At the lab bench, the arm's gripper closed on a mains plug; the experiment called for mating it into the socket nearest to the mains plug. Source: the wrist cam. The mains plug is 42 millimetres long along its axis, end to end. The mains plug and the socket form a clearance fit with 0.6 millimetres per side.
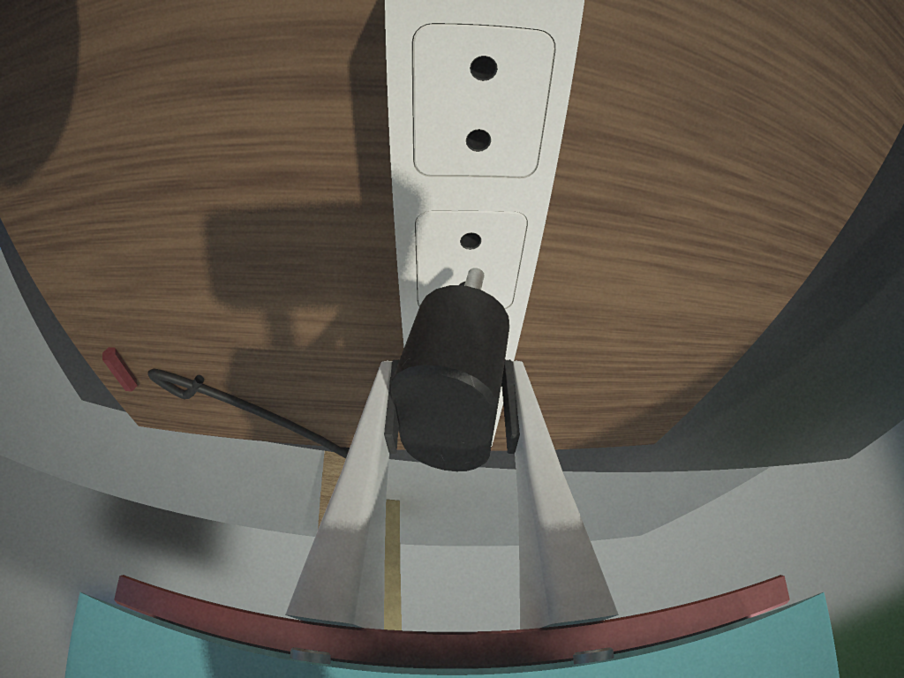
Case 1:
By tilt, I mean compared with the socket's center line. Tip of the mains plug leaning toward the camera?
No
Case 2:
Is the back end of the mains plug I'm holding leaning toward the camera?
Yes.
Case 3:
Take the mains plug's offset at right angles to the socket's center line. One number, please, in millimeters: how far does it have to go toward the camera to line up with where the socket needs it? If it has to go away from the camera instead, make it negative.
-2 mm
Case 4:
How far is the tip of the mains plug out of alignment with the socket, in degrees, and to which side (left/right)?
14 degrees, right
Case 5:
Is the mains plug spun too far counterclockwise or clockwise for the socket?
Counterclockwise
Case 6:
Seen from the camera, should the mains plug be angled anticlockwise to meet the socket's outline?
No
